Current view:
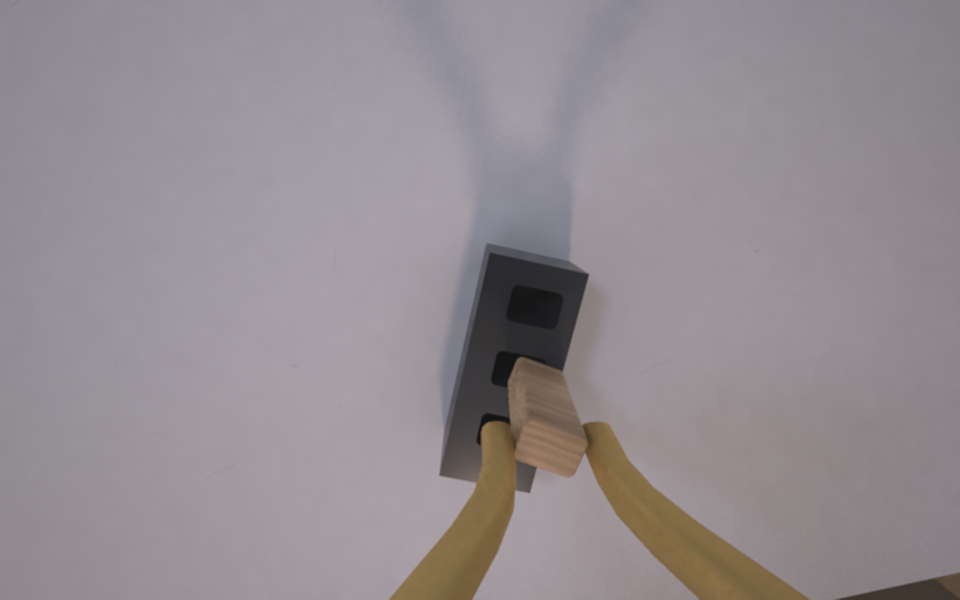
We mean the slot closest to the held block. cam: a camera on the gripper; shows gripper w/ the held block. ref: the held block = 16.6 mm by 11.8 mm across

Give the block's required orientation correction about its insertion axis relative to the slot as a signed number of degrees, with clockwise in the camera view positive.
-8°

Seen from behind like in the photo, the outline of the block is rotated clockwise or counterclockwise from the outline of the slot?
clockwise

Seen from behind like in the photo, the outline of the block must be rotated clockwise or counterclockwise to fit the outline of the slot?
counterclockwise

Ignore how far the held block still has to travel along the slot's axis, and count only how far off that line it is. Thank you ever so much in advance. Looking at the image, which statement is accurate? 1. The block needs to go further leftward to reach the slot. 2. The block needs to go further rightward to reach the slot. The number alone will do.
1

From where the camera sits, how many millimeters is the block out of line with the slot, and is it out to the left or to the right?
4.7 mm, to the right

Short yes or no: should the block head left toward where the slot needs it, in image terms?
Yes

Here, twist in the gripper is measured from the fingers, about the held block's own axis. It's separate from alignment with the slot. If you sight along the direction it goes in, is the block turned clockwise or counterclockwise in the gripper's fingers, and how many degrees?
Clockwise, 20 degrees

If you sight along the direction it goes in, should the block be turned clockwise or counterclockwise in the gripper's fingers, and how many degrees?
Counterclockwise, 20 degrees

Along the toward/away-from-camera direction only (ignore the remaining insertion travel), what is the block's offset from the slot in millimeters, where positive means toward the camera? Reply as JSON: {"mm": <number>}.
{"mm": -3.3}

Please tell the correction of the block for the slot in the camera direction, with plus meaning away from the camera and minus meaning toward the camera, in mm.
-3.3 mm

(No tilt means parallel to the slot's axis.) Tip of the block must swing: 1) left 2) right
1

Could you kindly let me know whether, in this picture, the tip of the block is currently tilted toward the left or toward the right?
The tip is tilted toward the right.

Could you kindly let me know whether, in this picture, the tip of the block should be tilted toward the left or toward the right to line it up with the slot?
The tip should be tilted toward the left.
